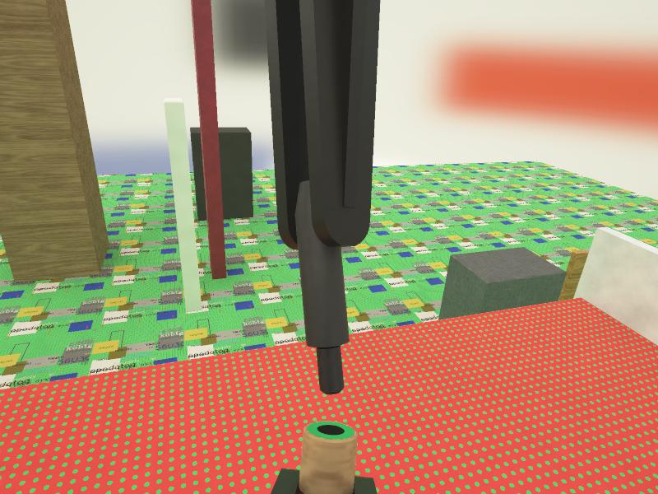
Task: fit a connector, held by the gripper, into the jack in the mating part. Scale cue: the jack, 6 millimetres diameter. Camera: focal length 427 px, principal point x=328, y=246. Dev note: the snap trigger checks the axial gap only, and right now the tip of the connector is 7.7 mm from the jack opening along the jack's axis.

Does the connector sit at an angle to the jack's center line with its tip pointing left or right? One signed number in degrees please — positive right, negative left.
10
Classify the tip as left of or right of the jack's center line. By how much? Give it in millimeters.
Left, 0.4 mm
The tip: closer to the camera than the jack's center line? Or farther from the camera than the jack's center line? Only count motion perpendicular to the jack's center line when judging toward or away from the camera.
Farther
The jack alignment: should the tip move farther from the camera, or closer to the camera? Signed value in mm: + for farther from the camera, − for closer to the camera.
-1.7
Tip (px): x=332, y=391
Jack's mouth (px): x=330, y=430
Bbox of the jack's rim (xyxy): [317, 425, 344, 435]
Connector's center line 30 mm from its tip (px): x=320, y=257
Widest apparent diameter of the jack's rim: 27 px
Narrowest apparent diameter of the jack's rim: 10 px
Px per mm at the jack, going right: 4.6
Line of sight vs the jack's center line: 71 degrees
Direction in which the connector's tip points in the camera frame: [0.09, 1.00, -0.02]
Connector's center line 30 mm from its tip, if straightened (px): x=343, y=257
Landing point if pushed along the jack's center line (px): x=329, y=427
